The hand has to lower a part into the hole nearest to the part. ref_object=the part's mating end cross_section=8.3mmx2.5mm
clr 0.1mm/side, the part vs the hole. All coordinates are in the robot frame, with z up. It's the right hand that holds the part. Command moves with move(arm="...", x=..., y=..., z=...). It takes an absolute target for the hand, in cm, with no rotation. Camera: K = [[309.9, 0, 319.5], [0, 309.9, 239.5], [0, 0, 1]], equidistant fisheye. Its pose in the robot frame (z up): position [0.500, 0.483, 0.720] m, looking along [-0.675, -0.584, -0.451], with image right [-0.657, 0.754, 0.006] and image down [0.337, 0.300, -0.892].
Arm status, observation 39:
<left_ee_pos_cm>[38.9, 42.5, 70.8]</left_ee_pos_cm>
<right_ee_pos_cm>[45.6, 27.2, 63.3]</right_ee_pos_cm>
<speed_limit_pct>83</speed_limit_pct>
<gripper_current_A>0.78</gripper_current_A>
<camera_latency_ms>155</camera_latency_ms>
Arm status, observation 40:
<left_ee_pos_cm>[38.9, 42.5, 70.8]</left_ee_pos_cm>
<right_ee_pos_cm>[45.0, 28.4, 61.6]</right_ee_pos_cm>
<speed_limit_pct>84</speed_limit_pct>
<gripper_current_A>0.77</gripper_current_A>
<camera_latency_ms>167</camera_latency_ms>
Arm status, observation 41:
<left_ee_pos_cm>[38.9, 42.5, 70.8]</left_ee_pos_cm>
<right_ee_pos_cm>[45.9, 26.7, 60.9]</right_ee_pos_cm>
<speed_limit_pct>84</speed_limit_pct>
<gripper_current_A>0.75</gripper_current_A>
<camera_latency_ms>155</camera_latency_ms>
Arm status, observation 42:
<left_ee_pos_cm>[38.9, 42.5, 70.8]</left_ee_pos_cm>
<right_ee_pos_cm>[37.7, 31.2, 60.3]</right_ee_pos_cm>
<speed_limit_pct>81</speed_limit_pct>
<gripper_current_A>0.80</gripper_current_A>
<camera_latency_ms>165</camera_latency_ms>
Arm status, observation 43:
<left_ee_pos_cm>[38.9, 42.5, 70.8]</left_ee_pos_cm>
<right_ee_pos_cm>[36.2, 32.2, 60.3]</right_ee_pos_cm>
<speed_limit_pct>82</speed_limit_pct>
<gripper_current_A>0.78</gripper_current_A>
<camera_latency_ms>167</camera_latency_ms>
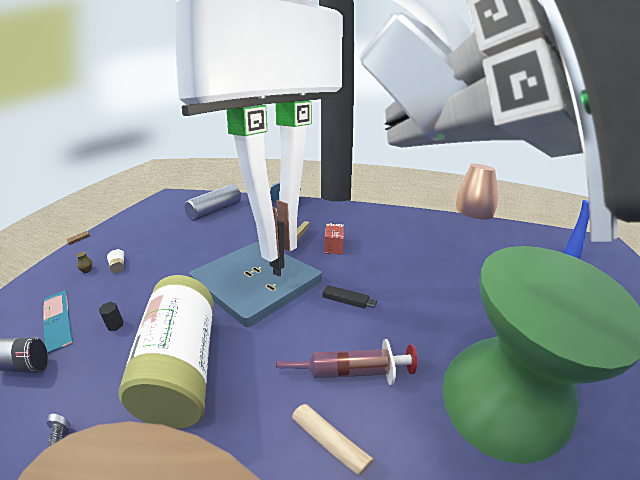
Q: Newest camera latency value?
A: 167 ms
